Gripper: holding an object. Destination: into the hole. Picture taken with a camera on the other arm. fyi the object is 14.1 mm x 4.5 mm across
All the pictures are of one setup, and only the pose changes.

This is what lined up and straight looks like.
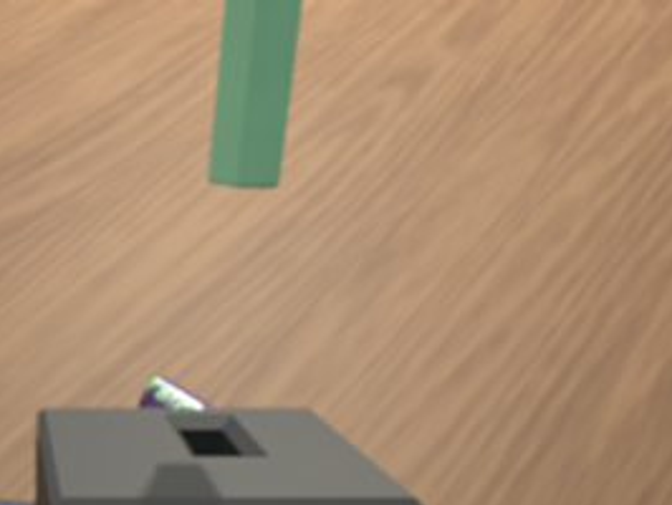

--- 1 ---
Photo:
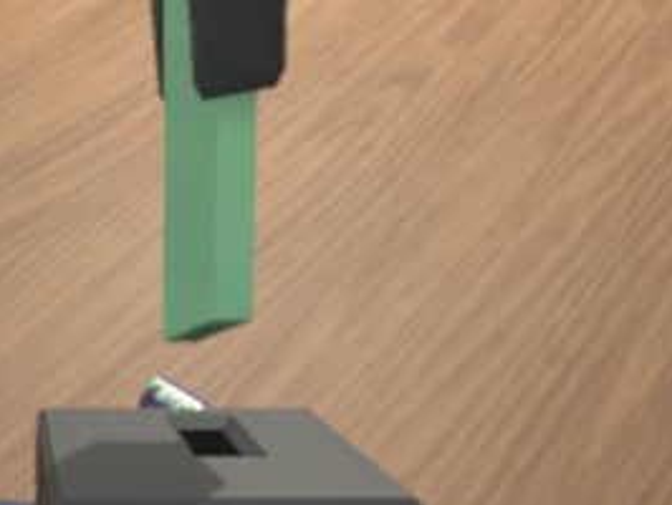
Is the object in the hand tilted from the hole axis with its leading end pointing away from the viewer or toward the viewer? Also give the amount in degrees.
Toward, 19.4°
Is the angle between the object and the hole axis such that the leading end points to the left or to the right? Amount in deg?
Right, 5.5°
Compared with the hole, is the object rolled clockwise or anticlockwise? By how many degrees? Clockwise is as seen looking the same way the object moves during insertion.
Anticlockwise, 12.8°
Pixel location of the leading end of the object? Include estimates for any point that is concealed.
x=205, y=332

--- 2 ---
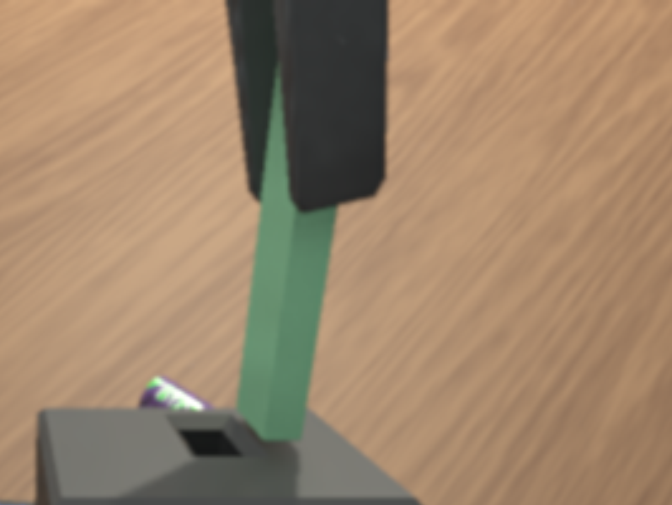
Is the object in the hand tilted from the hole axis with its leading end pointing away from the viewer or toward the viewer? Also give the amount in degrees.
0.0°
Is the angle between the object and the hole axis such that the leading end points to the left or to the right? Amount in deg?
0.0°
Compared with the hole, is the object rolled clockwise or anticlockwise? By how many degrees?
Clockwise, 0.4°
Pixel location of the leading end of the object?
x=266, y=425

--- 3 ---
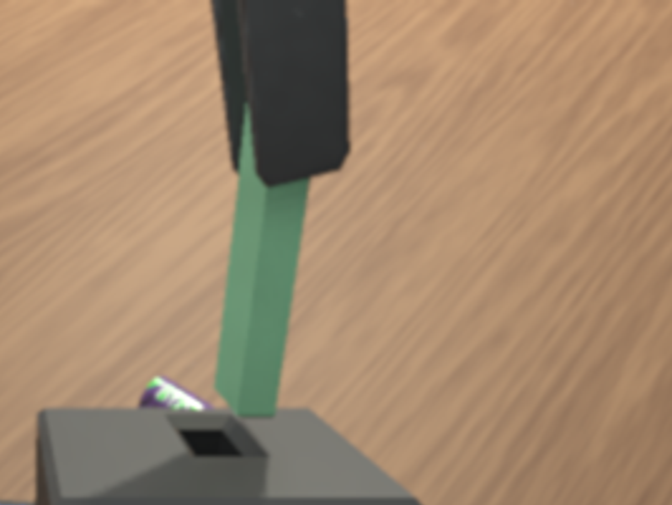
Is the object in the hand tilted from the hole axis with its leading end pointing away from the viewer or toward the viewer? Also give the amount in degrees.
Toward, 0.7°
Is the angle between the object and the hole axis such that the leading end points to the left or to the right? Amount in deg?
Left, 0.4°
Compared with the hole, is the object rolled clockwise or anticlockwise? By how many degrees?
Clockwise, 1.3°
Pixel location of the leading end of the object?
x=242, y=403

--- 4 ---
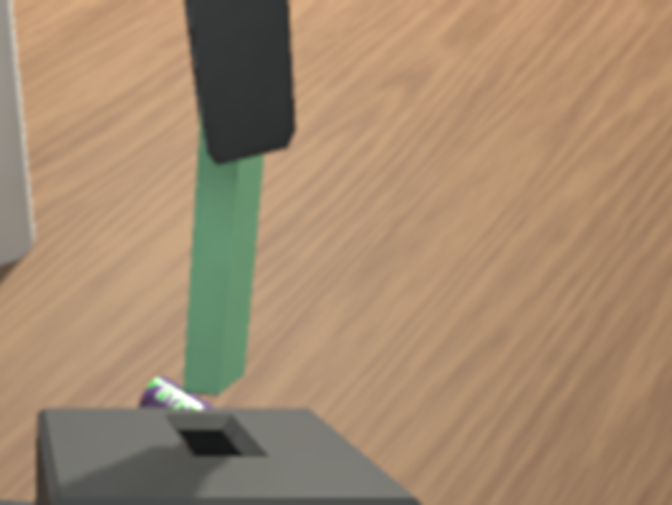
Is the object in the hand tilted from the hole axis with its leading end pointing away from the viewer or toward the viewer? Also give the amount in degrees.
Toward, 2.9°
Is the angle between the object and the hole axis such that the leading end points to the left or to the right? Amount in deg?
Right, 1.8°
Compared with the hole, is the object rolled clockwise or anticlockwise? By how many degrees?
Clockwise, 25.7°
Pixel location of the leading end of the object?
x=214, y=385

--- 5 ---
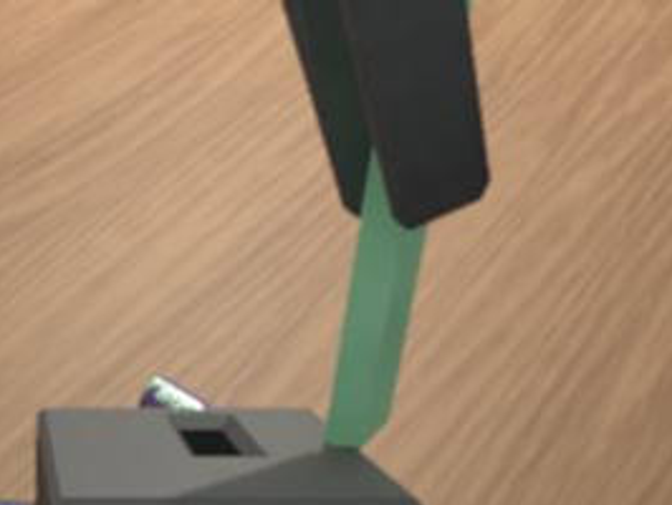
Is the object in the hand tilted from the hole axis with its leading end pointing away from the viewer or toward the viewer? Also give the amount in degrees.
Away, 0.3°
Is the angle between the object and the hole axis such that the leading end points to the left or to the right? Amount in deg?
0.0°
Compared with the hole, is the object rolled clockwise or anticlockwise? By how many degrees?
Clockwise, 33.2°
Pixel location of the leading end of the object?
x=356, y=433

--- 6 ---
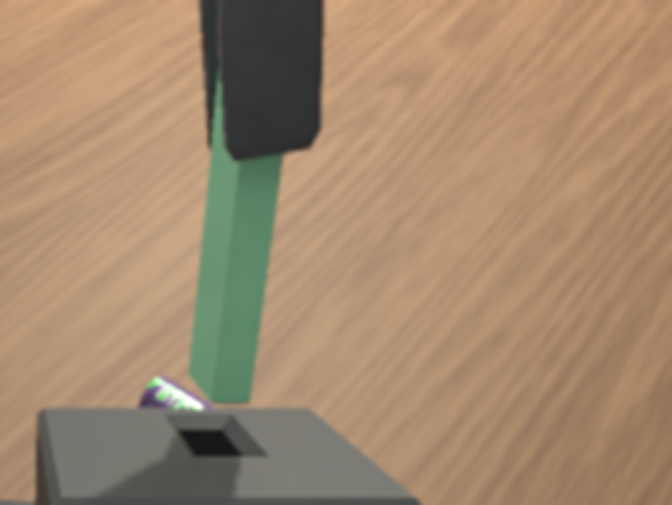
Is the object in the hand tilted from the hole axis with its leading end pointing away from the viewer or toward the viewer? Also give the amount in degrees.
Away, 0.3°
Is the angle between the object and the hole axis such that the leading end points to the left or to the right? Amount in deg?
Left, 0.4°
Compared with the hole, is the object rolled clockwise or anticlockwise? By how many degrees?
0.0°
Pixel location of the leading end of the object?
x=217, y=389

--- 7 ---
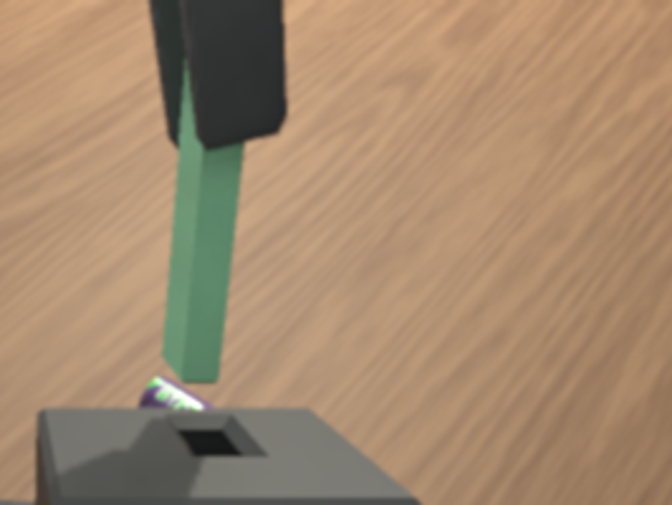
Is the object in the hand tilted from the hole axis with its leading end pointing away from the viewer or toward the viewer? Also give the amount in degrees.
0.0°
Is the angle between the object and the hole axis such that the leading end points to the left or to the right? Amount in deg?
0.0°
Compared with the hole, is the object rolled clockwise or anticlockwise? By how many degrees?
0.0°
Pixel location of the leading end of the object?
x=188, y=370
